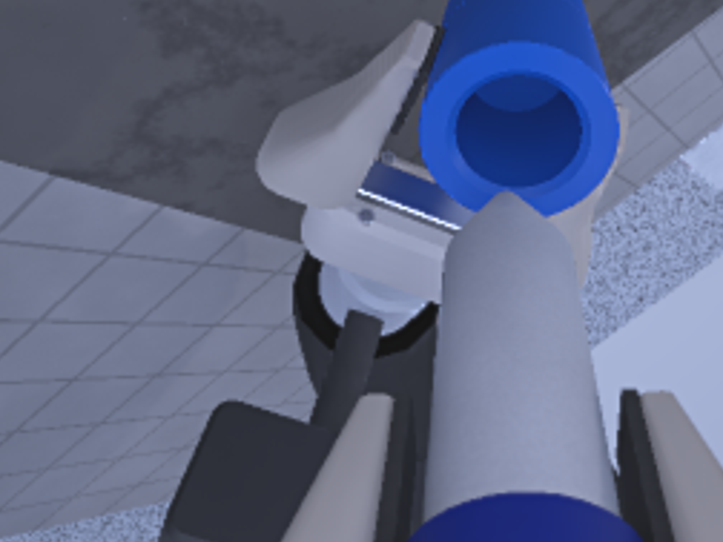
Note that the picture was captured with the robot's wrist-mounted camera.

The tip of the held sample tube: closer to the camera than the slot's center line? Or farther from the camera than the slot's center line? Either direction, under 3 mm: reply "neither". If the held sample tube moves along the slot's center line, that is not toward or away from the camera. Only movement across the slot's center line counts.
farther
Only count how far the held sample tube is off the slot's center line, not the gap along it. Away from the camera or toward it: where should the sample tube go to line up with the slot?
Toward it
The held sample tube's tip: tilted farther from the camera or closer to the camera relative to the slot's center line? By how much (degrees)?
farther, 0.6 degrees
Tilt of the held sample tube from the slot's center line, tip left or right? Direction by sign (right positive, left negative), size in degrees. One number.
-1.5
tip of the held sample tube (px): [505, 203]
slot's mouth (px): [518, 137]
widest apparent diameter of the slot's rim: 128 px
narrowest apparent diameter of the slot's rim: 113 px
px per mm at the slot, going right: 5.1
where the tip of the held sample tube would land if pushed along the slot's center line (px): [505, 202]
